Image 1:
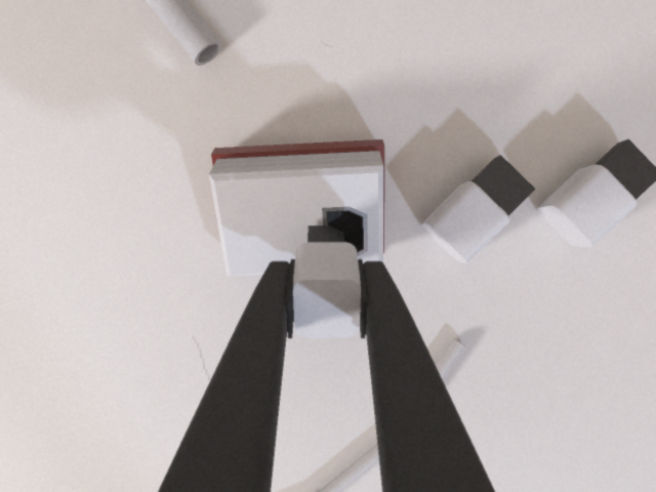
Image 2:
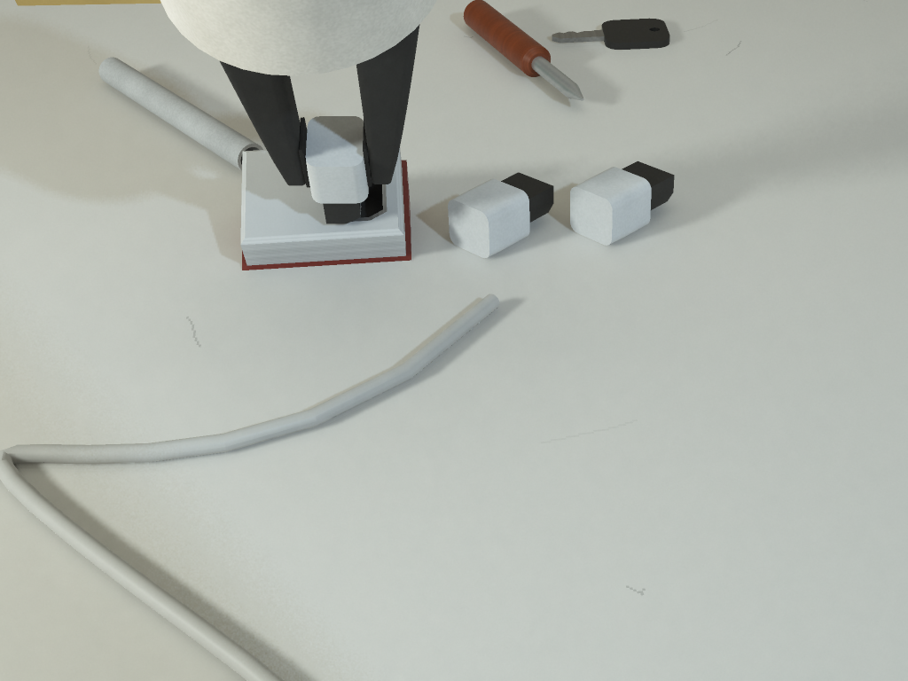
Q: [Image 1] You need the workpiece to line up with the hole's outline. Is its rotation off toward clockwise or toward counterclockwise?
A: It's off toward clockwise.

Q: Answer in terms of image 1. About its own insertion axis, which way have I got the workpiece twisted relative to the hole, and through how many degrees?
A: Clockwise, through 3 degrees.

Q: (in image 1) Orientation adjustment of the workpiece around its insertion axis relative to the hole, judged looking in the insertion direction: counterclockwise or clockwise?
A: counterclockwise

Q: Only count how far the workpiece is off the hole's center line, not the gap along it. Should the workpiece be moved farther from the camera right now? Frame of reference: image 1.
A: No

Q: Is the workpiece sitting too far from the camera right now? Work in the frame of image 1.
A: Yes

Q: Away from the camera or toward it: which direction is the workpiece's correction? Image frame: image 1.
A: Toward the camera.

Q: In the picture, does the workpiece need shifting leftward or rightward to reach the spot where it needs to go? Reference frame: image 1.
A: It needs shifting rightward.

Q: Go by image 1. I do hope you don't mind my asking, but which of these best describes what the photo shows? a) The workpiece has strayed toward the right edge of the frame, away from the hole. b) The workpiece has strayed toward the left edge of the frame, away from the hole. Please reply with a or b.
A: b
